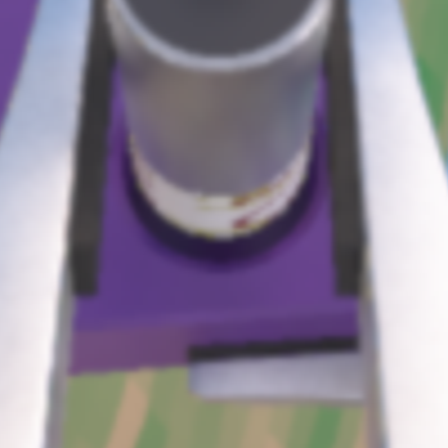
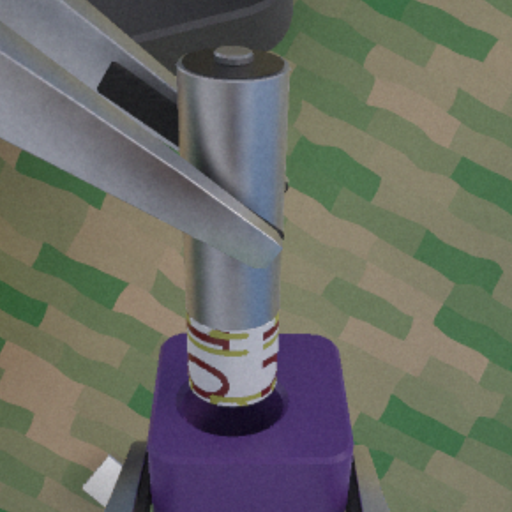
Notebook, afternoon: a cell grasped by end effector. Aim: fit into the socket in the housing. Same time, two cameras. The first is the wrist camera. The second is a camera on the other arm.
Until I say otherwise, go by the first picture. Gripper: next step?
It's lined up and straight, so slide it straight in.
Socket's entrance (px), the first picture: [220, 161]
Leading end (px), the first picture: [220, 150]
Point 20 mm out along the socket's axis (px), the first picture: [219, 100]
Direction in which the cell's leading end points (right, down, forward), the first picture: [-0.02, 0.36, 0.93]
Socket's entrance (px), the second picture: [232, 399]
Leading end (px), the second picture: [232, 381]
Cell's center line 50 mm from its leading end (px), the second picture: [233, 61]
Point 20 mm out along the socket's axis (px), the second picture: [232, 295]
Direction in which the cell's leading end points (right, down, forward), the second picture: [-0.04, 0.78, 0.62]
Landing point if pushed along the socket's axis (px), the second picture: [232, 399]
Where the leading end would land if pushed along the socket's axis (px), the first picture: [220, 161]
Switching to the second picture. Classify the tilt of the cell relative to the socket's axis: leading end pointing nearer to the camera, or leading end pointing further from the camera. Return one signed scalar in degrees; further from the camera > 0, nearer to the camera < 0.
0
